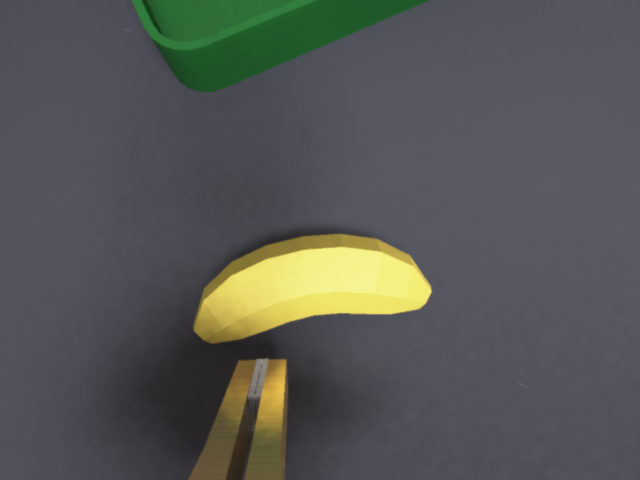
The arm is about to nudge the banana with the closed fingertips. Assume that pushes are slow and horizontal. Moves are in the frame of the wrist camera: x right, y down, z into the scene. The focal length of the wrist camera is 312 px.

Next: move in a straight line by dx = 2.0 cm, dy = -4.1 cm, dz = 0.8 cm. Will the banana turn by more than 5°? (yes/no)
yes

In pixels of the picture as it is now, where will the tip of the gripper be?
(316, 265)

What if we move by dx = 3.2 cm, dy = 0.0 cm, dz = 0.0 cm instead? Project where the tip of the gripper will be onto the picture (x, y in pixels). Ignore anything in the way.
(347, 373)

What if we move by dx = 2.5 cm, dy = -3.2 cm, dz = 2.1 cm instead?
(328, 282)
